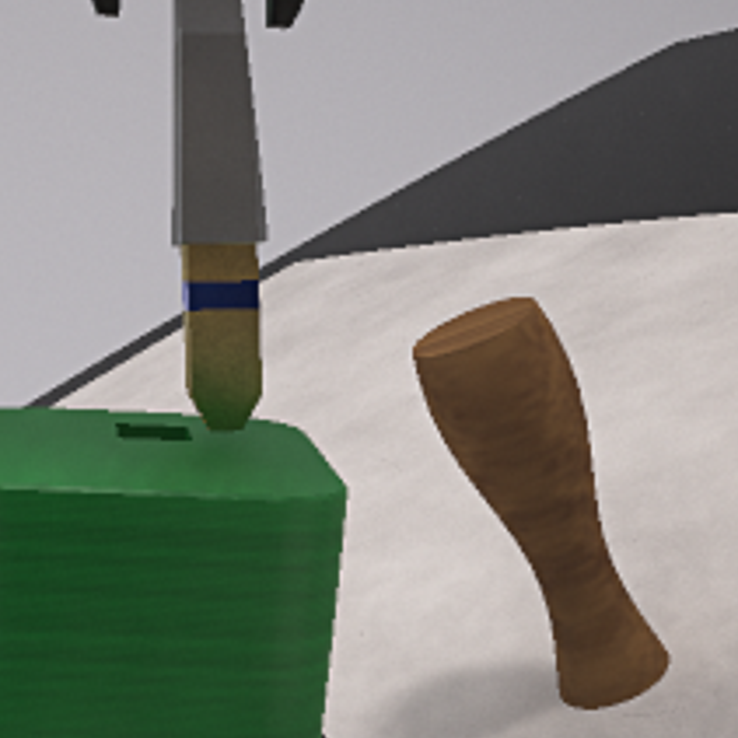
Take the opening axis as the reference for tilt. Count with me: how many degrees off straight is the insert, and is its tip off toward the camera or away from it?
5 degrees, toward the camera.

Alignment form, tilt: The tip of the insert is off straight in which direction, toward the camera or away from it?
The tip is off straight by 5° toward the camera.

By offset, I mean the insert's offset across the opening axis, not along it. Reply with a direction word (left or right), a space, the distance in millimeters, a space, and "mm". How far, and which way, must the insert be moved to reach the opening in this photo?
left 6 mm

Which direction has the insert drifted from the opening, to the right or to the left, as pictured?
It has drifted to the right.

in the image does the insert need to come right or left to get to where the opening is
left

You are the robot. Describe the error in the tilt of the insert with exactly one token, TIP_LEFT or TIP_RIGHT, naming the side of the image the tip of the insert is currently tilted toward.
TIP_RIGHT

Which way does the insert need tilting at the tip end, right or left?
Left
